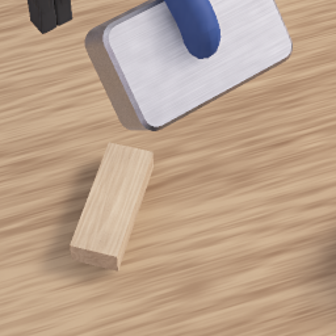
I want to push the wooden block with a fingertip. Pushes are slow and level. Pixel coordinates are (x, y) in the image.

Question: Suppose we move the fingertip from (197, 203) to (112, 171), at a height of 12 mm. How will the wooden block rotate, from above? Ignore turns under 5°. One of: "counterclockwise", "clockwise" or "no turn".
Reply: counterclockwise
